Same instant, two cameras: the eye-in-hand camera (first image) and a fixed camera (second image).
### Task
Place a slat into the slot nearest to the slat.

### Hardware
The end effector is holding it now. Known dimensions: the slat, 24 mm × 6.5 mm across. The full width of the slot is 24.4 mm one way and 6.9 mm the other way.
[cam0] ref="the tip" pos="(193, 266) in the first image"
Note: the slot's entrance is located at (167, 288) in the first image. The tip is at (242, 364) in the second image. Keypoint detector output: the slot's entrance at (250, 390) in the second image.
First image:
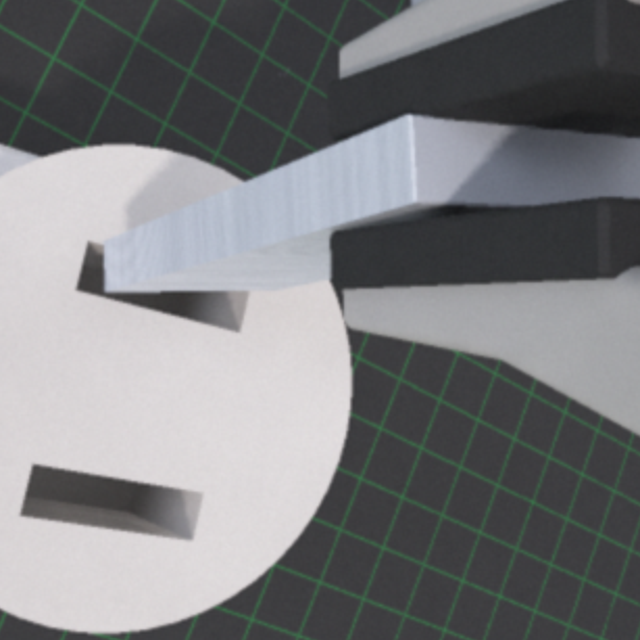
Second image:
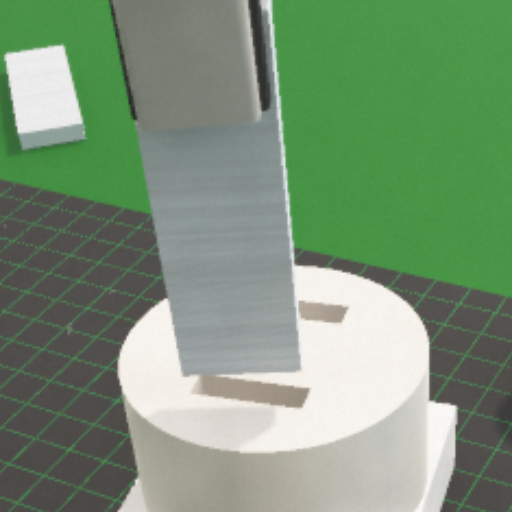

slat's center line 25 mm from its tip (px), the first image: (273, 243)
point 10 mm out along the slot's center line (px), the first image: (192, 286)
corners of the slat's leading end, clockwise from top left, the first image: (103, 241), (273, 244), (275, 290), (105, 291)
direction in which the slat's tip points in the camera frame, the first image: [-0.55, 0.06, 0.83]
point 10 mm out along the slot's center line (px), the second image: (245, 351)
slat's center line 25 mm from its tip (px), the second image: (228, 260)
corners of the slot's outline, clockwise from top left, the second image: (200, 373), (311, 388), (301, 409), (189, 393)
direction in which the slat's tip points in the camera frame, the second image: [0.07, 0.67, 0.74]
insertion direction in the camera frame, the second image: [0.06, 0.71, 0.70]
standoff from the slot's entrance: 8.8 mm
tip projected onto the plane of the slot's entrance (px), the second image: (246, 398)
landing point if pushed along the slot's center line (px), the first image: (170, 269)
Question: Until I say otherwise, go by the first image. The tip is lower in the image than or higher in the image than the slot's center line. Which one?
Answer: higher
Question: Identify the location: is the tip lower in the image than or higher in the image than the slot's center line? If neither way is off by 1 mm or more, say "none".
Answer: higher
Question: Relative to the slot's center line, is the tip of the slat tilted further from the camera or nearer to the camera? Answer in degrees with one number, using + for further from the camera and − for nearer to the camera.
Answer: -1
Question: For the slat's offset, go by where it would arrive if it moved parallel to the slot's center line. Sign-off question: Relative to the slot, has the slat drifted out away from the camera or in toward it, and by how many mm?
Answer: Out away from the camera, 0.8 mm
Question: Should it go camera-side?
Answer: Yes.
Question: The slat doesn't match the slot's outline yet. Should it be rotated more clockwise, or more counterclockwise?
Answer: It should be rotated more clockwise.
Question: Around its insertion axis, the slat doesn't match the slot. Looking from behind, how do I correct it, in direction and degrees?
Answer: Clockwise by 15°
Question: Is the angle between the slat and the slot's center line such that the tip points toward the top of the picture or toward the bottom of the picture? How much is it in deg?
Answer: 3 degrees down
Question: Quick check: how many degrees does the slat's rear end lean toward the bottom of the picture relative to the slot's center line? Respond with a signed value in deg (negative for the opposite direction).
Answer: -3
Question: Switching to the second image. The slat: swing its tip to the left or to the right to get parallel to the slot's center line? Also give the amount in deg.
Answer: 1 degree left
